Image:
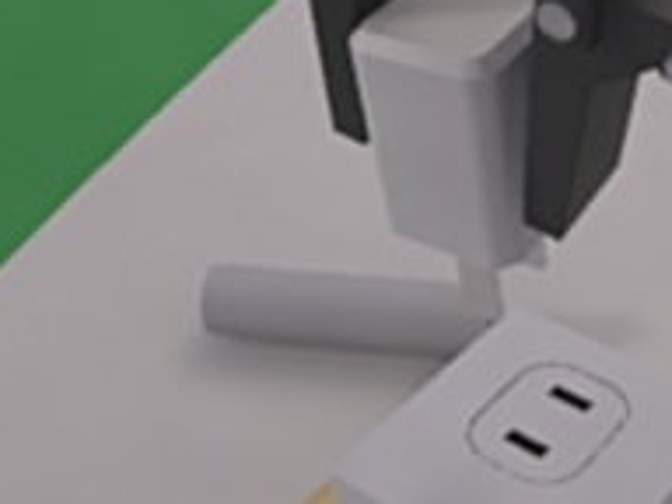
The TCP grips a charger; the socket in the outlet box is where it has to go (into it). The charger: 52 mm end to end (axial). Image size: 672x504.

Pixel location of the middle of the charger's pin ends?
(507, 289)

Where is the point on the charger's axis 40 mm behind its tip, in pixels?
(478, 73)

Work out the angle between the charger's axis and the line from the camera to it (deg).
46.0°

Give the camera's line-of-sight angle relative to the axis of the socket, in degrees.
43.4°

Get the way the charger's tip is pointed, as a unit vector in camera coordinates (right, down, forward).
[0.11, 0.78, 0.61]

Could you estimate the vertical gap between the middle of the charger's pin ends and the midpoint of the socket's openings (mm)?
24.3 mm

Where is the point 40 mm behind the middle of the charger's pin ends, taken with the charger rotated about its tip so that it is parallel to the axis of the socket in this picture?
(504, 61)

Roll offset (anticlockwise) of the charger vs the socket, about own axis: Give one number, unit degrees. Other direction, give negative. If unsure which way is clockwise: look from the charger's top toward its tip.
4.0

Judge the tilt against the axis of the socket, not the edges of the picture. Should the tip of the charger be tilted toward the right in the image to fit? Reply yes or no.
no

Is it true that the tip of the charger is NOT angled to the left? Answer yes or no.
yes

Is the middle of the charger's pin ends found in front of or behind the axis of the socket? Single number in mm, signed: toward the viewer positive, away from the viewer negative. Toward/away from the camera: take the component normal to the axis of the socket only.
-5.0

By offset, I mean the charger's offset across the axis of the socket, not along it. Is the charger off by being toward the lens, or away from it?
Away from the lens, 5.0 mm.

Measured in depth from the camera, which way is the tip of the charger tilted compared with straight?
Away from the camera

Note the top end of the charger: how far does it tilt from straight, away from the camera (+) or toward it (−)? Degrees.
-4.3°

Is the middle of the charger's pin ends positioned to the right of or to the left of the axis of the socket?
Left

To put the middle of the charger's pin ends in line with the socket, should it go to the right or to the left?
Right

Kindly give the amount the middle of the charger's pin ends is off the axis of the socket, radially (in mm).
8.5 mm
